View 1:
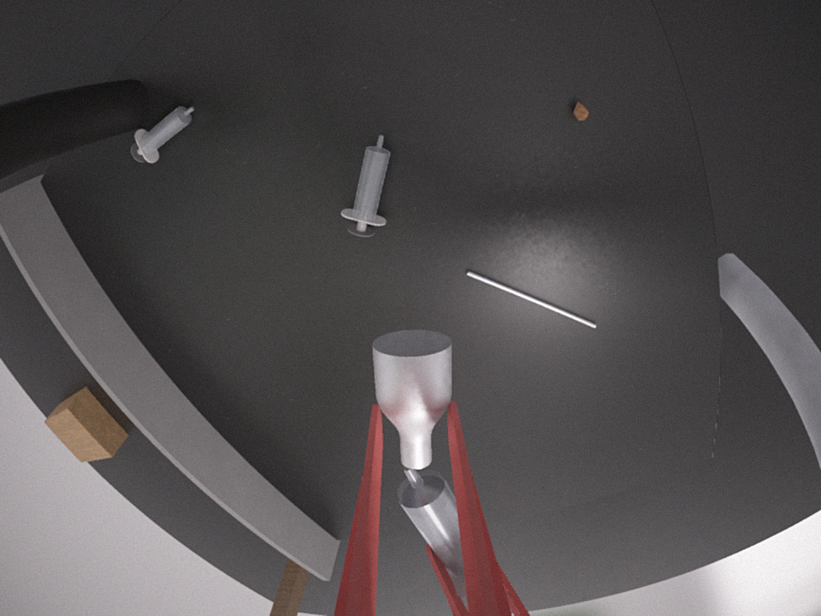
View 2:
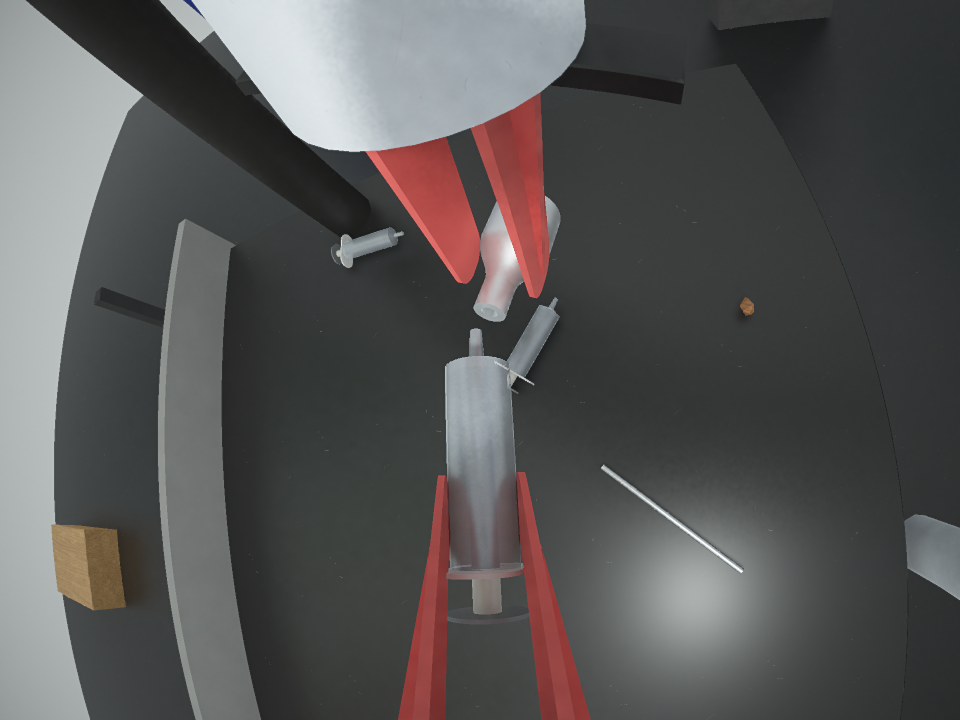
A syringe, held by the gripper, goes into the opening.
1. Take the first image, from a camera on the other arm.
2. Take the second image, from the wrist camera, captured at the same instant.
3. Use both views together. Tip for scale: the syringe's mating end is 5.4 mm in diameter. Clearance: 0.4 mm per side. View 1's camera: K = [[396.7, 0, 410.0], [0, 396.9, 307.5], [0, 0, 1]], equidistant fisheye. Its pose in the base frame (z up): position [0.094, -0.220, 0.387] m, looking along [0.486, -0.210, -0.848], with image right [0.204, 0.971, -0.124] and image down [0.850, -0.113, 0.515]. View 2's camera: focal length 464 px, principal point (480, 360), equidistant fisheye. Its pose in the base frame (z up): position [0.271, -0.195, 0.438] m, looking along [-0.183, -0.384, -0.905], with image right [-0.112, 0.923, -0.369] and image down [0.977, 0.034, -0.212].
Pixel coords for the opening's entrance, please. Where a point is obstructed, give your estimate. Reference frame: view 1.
(416, 459)
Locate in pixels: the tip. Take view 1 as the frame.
(407, 467)
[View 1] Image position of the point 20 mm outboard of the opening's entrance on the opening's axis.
(417, 495)
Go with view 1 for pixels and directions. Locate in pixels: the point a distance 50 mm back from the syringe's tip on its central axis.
(447, 530)
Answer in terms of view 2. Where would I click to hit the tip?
(475, 331)
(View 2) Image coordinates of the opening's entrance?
(489, 312)
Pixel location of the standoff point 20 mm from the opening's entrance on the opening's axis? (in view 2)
(471, 359)
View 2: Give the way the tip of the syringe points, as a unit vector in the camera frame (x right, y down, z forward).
[-0.04, -0.93, 0.37]
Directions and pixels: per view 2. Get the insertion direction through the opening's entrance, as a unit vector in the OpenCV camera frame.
[0.33, -0.87, 0.37]
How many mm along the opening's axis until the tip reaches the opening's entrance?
6.7 mm
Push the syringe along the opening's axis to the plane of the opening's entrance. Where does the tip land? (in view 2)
(481, 316)
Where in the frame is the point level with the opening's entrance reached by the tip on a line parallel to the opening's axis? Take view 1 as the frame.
(407, 454)
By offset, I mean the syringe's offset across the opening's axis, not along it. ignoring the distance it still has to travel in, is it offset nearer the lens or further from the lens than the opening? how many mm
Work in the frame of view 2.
further from the lens, 5.0 mm
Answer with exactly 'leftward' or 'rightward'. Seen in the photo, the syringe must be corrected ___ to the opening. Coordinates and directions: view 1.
rightward
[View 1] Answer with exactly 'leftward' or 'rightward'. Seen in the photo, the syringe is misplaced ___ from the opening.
leftward
